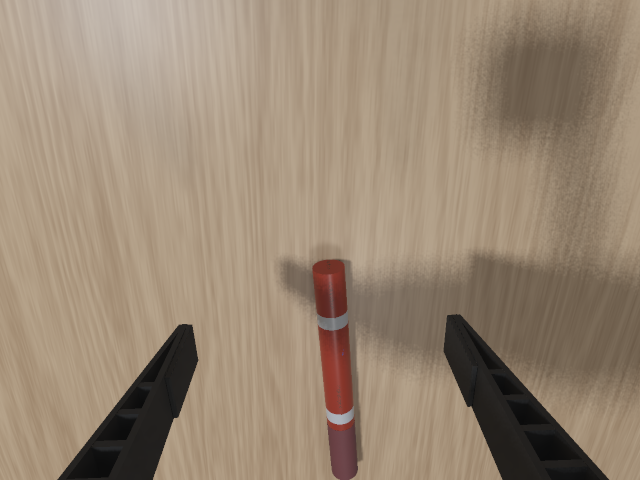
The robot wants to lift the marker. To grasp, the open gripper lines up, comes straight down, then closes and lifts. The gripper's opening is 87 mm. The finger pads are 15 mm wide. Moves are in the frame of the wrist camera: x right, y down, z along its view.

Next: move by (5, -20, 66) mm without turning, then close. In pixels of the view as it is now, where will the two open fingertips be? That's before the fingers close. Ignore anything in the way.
(241, 271) and (417, 265)

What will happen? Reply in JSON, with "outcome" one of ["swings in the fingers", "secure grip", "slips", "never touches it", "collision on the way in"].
{"outcome": "secure grip"}

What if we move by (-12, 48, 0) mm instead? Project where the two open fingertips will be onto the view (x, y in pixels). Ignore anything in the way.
(162, 479) and (411, 469)

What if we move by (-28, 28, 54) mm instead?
(168, 375) and (354, 368)

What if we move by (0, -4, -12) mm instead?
(185, 339) and (455, 329)

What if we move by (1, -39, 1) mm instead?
(198, 229) and (445, 220)

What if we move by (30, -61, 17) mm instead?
(286, 175) and (510, 167)

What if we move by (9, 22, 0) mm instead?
(221, 405) and (470, 396)

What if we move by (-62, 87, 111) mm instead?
(143, 446) and (289, 441)

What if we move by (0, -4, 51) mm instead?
(226, 309) and (414, 302)
